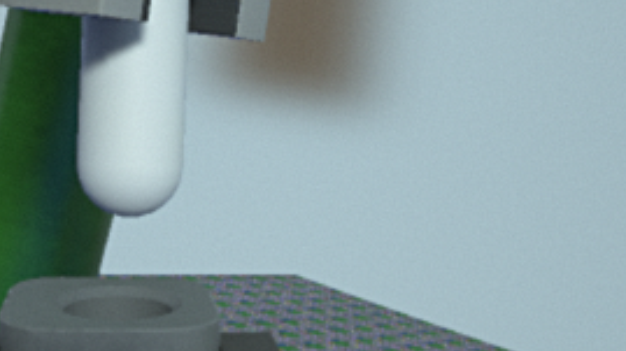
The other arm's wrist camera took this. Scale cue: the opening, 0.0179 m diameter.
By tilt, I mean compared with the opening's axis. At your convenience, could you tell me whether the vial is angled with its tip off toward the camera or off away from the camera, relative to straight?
Toward
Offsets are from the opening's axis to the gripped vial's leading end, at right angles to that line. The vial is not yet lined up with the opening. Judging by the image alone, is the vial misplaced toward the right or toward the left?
Toward the right
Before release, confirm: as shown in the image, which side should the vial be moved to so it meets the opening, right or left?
Left
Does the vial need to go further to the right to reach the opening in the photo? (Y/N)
N
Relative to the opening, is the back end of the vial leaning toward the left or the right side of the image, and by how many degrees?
Toward the right side, 2 degrees
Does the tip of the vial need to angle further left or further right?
Further right
